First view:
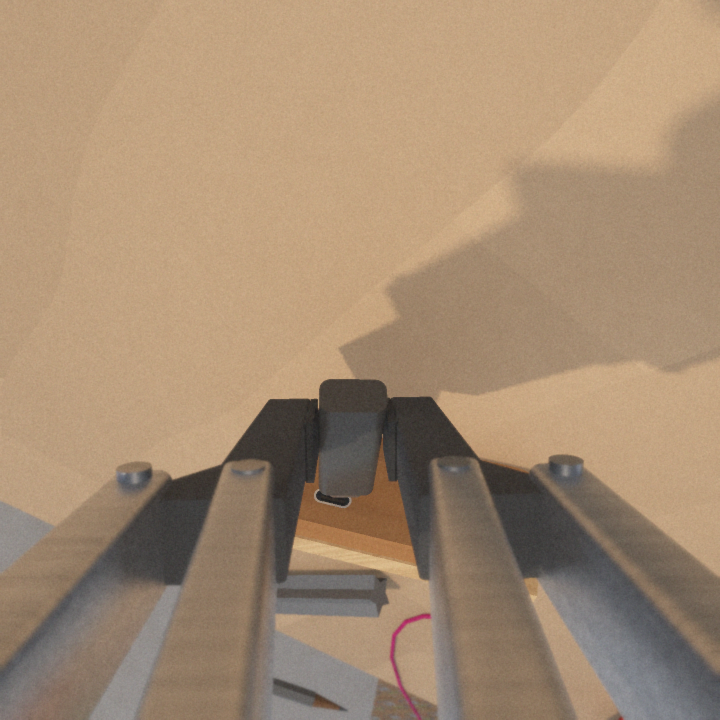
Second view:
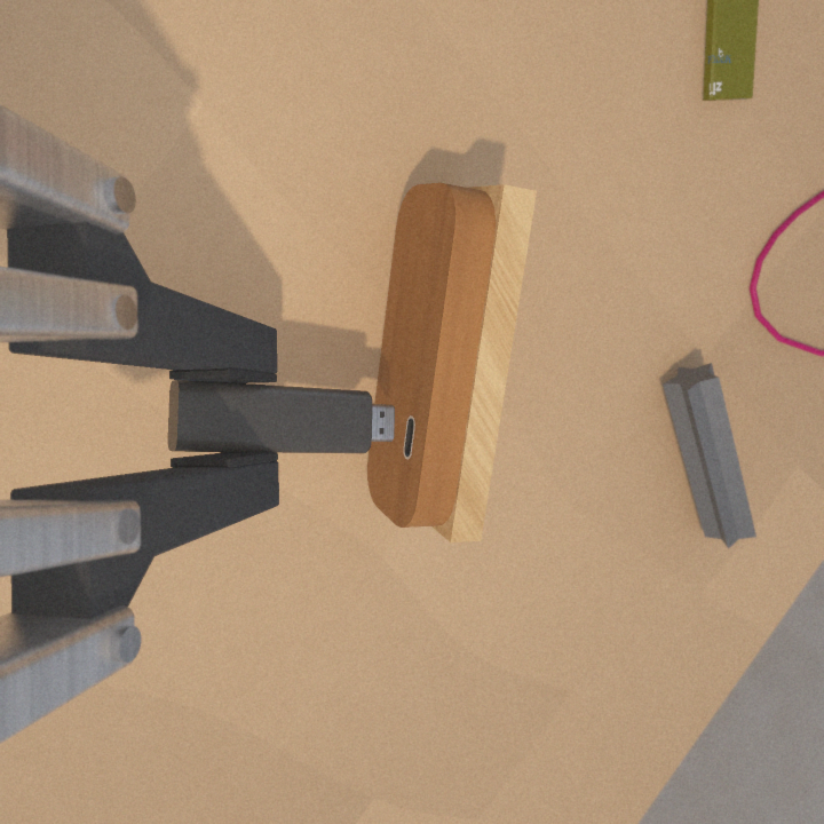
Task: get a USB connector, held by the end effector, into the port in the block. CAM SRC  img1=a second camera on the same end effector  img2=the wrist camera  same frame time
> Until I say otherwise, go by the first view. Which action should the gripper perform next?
Swing the USB connector's tail end 5° away from the camera, pivoting on its leading end. Turn it 15° clockwise, as seen from its tail end. Shift the USB connector 3 mm left and 1 mm away from the camera. Then guide it straight in.
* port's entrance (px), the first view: [332, 497]
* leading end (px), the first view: [345, 493]
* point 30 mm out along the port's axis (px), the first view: [333, 434]
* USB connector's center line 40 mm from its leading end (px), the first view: [351, 414]
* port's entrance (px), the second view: [409, 437]
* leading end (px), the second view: [392, 423]
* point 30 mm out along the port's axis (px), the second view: [279, 436]
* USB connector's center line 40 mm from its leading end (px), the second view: [212, 417]
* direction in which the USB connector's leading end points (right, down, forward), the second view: [0.86, 0.04, 0.52]
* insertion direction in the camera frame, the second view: [0.90, 0.03, 0.44]
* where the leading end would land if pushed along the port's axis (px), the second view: [412, 423]
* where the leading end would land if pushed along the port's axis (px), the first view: [344, 502]
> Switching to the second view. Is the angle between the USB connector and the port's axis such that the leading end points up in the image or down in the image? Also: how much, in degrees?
down, 1°
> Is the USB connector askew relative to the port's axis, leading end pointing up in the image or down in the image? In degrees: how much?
down, 1°
